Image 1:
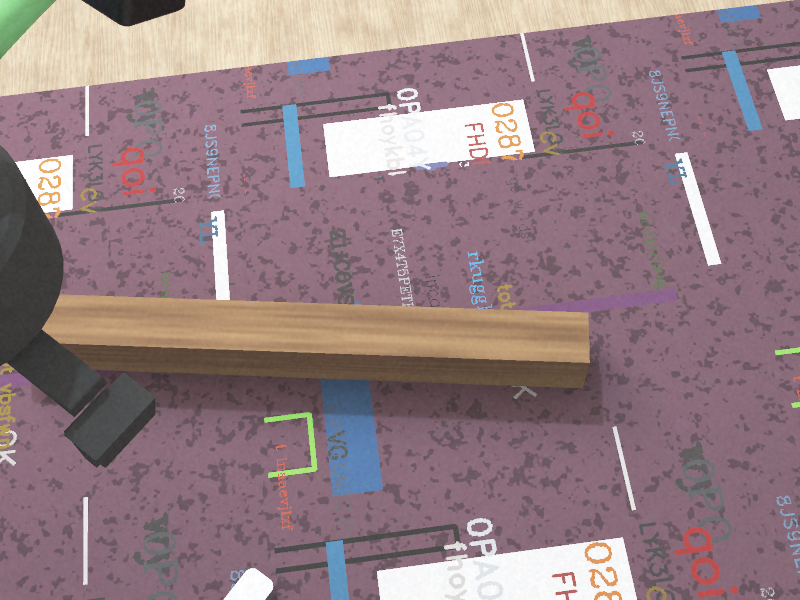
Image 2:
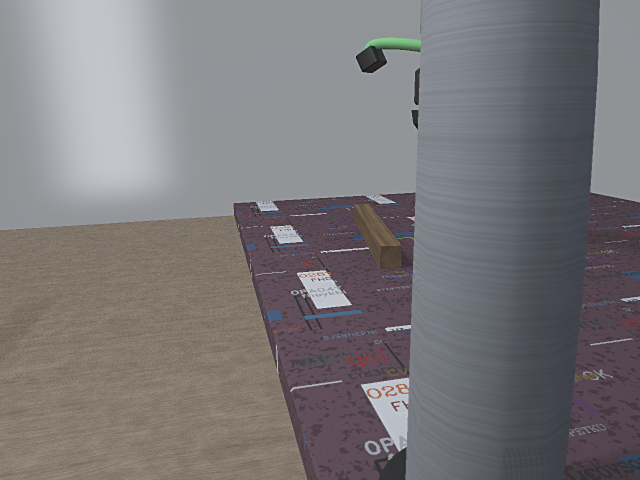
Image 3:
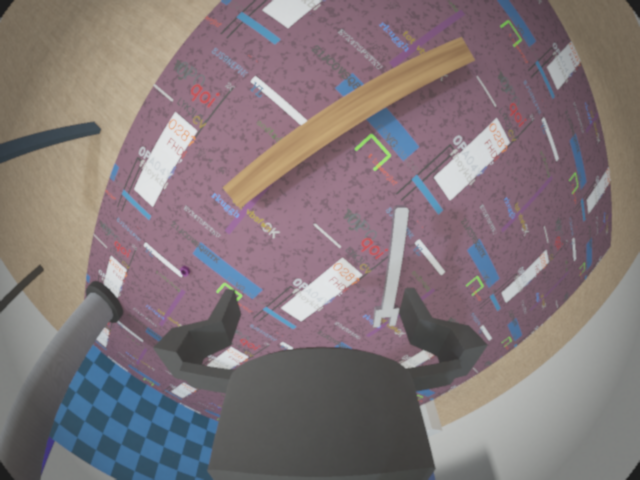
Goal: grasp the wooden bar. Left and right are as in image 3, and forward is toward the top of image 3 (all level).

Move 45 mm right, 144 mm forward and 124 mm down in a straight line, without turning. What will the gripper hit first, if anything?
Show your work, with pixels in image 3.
Path of the gripper's tip: (320, 304) to (369, 73)
Height above the table: 138 mm to 14 mm
After 171 mm, a finger hits the wooden bar at (419, 84).
Answer: The wooden bar
